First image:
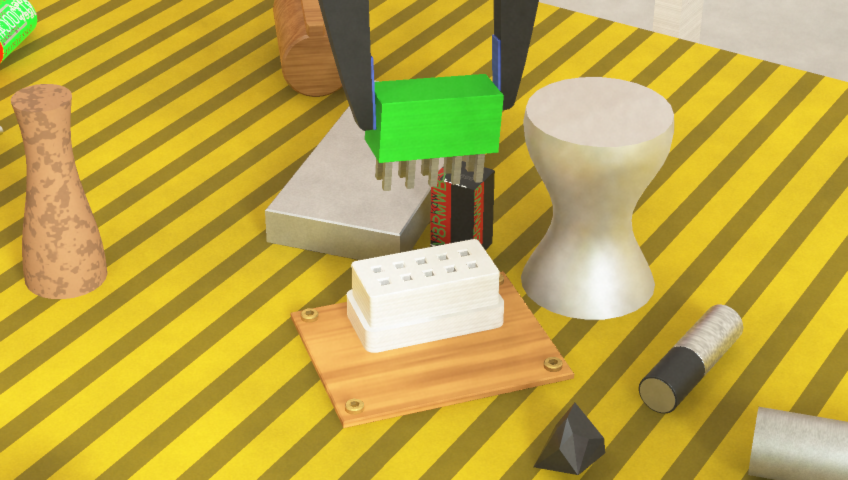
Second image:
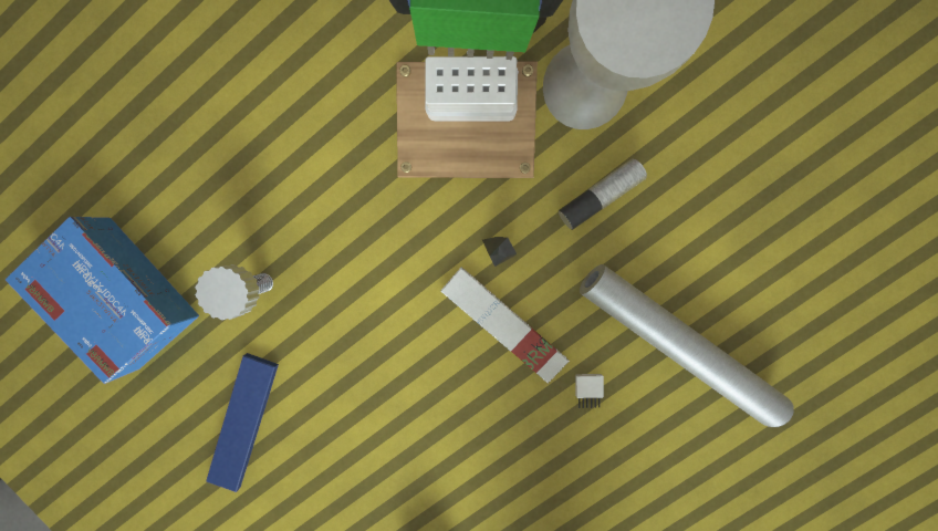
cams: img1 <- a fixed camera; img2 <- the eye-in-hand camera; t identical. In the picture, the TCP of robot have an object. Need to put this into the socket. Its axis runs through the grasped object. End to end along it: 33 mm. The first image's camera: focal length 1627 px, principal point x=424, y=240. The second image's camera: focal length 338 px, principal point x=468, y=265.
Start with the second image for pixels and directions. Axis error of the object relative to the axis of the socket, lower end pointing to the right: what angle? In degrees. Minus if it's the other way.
-4.4

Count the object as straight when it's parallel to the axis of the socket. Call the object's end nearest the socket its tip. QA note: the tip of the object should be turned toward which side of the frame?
Right

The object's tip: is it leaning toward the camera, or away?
toward

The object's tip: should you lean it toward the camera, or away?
away

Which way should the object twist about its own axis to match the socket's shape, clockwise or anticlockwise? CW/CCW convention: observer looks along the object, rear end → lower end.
Anticlockwise

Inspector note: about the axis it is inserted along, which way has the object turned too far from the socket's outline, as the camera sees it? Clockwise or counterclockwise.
clockwise
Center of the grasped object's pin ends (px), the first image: x=428, y=179
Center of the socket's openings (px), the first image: x=425, y=266
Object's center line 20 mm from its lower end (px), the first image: x=432, y=125
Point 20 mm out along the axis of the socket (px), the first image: x=425, y=217
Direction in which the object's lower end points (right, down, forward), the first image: [-0.06, 0.87, 0.49]
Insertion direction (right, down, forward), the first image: [0.00, 0.84, 0.54]
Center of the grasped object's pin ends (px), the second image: x=470, y=44
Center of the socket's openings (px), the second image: x=470, y=80
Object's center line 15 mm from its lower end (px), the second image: x=472, y=21
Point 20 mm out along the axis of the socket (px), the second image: x=469, y=61
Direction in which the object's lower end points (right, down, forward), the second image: [-0.04, -0.08, 1.00]
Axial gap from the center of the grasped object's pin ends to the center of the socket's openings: 35.2 mm
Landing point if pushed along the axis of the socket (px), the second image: x=472, y=81
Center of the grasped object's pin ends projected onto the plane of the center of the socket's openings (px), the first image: x=428, y=267
